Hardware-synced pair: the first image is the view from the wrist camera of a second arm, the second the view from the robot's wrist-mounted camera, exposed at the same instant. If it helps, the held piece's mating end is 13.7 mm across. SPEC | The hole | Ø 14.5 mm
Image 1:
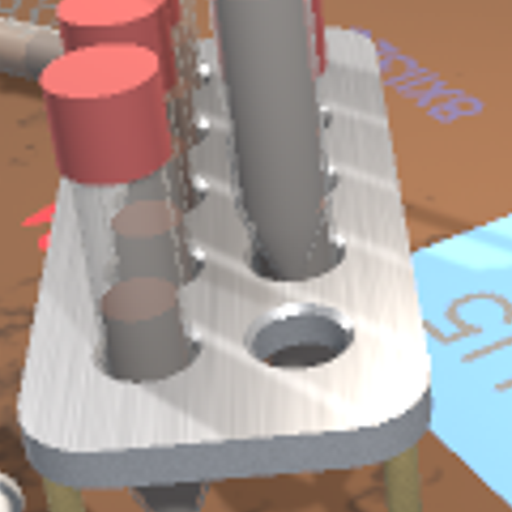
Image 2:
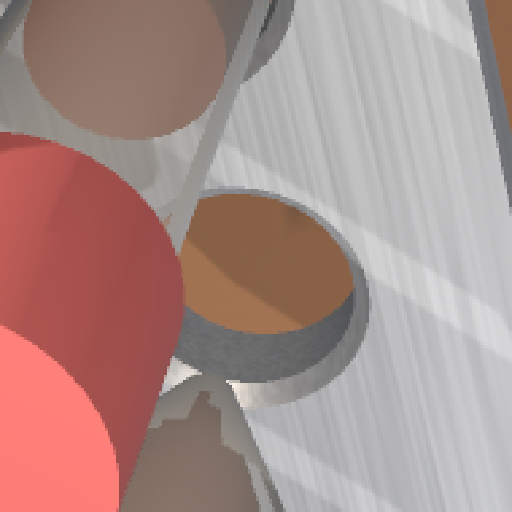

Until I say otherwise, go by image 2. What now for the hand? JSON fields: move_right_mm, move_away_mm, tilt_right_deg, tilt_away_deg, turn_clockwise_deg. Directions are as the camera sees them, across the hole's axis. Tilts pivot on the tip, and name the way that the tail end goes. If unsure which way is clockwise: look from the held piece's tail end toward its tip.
{"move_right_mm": 0.3, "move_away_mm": 0.2, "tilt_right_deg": 0, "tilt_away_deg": 0, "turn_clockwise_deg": 0}

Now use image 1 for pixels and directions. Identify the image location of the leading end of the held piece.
[291, 274]

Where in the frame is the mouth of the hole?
[299, 335]

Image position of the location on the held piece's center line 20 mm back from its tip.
[277, 156]

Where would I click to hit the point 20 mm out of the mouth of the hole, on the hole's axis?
[286, 222]

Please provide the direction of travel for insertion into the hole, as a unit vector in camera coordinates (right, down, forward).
[0.12, 0.87, 0.49]

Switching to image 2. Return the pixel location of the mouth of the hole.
[241, 299]

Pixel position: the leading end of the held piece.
[206, 396]

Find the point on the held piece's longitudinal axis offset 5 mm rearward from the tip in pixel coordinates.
[190, 448]

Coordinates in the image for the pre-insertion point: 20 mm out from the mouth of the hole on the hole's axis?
[180, 499]

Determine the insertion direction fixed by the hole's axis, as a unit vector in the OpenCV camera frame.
[0.01, -0.36, 0.93]

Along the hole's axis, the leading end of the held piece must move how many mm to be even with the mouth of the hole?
10.8 mm

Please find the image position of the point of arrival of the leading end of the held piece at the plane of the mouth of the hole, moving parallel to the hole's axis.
[237, 296]

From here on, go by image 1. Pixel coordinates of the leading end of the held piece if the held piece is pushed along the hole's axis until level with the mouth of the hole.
[297, 334]

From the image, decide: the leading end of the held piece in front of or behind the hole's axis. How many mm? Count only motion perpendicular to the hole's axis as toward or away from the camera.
0.3 mm behind
